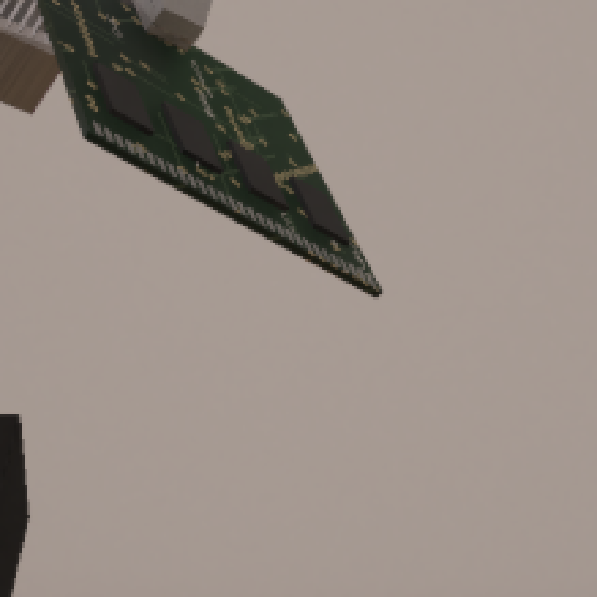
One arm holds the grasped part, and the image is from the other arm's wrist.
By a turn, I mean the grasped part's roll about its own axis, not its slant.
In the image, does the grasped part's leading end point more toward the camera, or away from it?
Toward
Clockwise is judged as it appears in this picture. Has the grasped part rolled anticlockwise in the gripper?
No
